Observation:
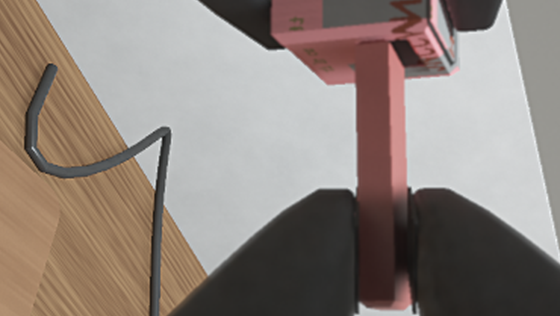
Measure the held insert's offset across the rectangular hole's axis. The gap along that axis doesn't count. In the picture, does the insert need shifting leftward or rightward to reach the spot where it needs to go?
It needs shifting rightward.

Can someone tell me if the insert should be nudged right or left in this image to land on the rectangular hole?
It should be nudged right.

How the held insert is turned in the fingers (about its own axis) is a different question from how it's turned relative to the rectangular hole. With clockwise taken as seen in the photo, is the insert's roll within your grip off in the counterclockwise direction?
Yes

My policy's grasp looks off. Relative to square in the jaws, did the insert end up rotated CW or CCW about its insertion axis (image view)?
CCW

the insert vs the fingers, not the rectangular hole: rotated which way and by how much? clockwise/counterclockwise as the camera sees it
counterclockwise, 13°

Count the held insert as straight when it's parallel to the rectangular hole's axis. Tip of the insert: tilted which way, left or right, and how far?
2° to the left

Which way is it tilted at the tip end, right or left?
left

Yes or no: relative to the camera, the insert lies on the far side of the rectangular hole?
No
